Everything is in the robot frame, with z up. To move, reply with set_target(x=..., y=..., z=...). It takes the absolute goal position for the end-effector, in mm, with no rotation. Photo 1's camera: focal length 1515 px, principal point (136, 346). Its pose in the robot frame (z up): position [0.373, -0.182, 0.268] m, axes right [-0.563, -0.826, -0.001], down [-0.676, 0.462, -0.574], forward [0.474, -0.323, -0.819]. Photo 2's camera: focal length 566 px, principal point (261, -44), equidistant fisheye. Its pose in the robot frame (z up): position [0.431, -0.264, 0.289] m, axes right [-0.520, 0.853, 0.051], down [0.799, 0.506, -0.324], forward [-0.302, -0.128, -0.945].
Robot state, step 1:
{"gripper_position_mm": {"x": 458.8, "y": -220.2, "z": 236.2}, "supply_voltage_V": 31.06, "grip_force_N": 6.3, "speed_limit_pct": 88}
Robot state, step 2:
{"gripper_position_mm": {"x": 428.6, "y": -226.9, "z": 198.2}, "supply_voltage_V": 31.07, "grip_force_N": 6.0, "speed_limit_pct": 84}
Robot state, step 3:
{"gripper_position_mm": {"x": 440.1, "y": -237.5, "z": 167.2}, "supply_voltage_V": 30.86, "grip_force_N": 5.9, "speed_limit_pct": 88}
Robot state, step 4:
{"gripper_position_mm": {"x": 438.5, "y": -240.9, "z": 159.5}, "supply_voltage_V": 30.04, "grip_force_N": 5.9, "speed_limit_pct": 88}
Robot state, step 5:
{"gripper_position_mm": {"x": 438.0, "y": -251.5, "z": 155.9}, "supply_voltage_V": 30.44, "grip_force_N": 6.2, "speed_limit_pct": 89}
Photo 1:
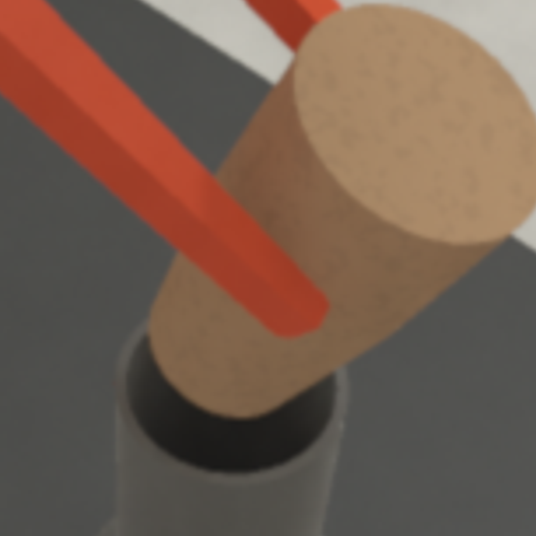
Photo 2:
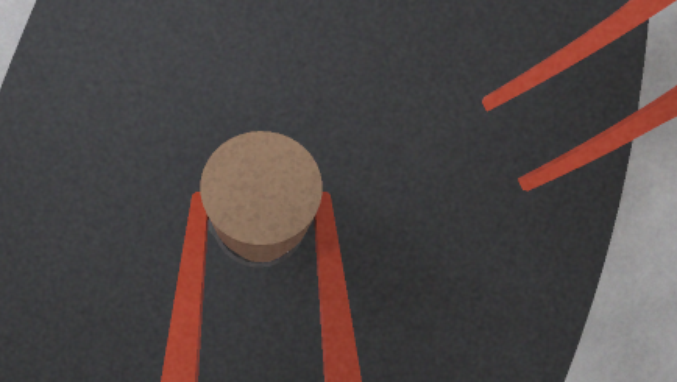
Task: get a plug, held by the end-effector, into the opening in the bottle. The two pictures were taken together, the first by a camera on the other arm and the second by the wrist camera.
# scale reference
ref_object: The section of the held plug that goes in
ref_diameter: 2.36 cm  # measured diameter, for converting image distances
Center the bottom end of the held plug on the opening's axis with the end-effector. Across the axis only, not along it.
set_target(x=437.1, y=-252.1, z=155.9)

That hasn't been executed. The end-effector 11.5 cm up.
set_target(x=438.0, y=-251.5, z=270.9)

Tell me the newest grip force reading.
6.2 N
